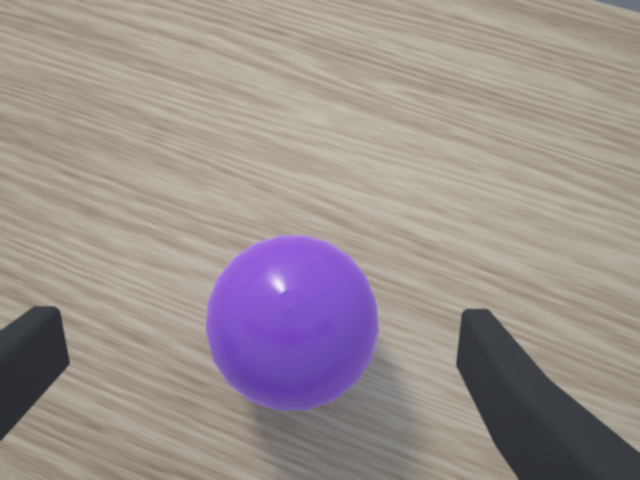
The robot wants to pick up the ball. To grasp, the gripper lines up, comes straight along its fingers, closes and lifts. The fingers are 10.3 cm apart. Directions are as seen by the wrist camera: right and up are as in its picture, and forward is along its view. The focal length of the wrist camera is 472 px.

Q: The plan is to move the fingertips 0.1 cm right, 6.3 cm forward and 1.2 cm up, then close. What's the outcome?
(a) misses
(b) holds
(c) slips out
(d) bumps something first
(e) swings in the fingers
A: b
